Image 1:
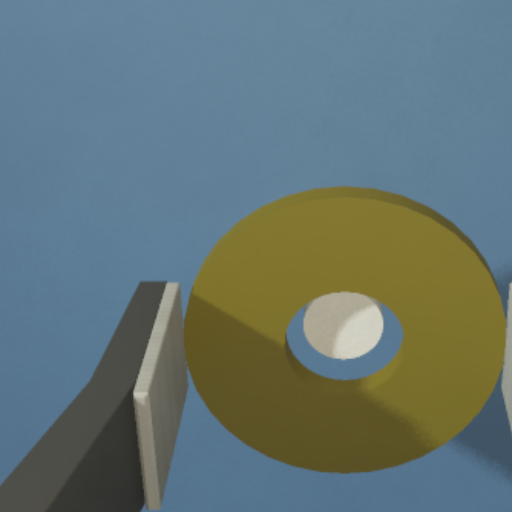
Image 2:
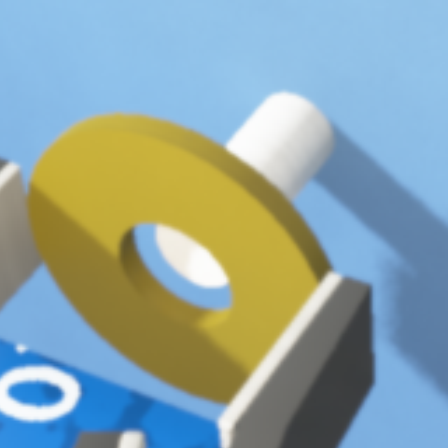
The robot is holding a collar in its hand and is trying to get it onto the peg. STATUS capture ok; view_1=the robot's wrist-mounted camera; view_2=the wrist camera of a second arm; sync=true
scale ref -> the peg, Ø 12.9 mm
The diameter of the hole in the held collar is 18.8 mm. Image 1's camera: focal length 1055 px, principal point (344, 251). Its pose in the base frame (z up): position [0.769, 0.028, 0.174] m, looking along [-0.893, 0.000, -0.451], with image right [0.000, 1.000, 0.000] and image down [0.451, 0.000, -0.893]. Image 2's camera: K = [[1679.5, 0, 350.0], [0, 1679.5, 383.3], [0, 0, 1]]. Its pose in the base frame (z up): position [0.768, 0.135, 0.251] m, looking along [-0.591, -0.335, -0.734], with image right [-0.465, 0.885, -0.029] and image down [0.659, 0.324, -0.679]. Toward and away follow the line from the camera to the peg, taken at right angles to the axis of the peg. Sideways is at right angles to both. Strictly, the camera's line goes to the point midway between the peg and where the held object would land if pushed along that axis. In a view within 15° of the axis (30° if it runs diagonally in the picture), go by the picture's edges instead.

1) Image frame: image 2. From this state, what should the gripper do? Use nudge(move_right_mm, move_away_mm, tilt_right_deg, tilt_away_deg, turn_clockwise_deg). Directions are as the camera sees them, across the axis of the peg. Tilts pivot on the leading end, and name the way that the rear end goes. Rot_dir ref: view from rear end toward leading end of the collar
nudge(-0.2, 0.1, 0, 0, 0)
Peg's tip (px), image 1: (343, 325)
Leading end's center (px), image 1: (344, 330)
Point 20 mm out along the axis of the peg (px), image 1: (343, 396)
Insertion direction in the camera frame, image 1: [0.00, -0.45, 0.89]
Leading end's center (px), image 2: (190, 258)
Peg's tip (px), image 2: (194, 251)
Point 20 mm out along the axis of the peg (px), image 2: (119, 340)
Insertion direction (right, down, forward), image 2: [0.46, -0.66, 0.59]
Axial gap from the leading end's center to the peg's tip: 2 mm
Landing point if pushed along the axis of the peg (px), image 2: (196, 251)
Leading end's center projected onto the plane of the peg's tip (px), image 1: (344, 325)
